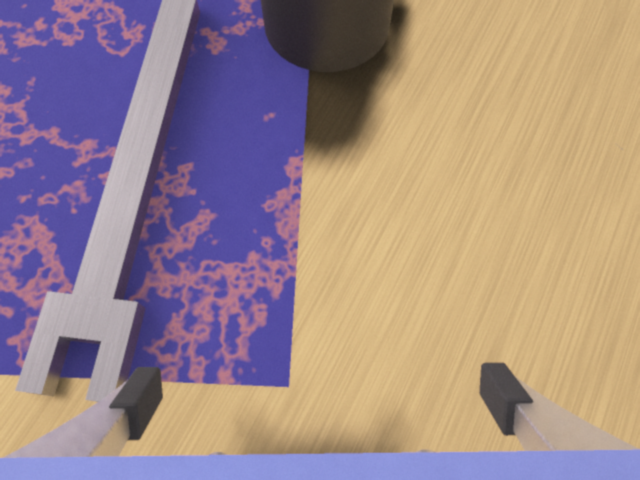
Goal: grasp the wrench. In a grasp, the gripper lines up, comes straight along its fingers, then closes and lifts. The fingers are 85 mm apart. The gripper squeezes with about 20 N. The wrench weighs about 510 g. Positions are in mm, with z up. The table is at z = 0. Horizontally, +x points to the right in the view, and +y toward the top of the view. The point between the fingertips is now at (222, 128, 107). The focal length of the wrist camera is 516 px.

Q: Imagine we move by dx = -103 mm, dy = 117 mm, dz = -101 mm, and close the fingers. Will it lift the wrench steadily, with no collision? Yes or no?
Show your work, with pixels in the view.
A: Open fingertips: (48, 178) and (207, 176)
Their height above the table: 5 mm
Way in: clear.
The fingers overlap it by 11 mm from their tips.
Width at the pads: 21 mm
Once gripped, the pads press on it about 5° from head-on.
Weight: about 510 g
Center of mass: (130, 185)
The pads can hold that.
Answer: Yes

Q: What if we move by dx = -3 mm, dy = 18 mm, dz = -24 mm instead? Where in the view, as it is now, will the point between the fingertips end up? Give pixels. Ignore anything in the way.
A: (312, 331)

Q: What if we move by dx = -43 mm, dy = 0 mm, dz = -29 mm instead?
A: (187, 391)

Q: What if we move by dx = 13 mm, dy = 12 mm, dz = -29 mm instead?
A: (361, 352)

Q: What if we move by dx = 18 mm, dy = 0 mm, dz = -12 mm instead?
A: (383, 385)

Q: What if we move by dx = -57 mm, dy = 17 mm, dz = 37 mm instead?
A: (53, 280)

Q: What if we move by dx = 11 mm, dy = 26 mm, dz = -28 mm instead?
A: (354, 311)
